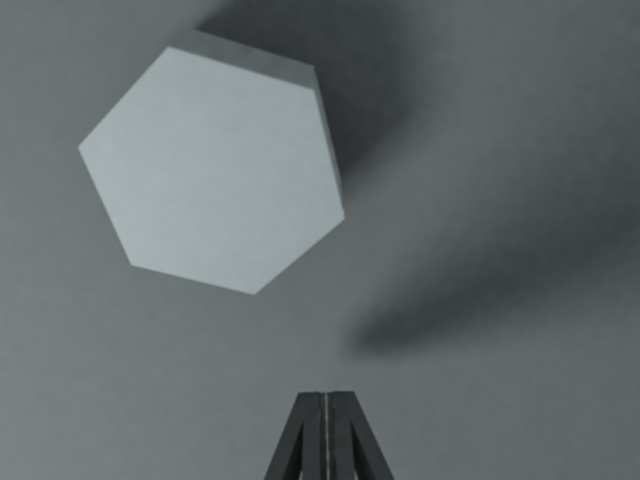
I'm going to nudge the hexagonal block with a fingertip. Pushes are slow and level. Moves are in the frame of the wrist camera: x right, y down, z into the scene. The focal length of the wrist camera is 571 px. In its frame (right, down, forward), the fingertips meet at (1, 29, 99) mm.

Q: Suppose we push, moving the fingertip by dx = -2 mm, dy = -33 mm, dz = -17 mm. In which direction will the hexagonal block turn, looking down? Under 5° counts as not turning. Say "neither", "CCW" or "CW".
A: CCW
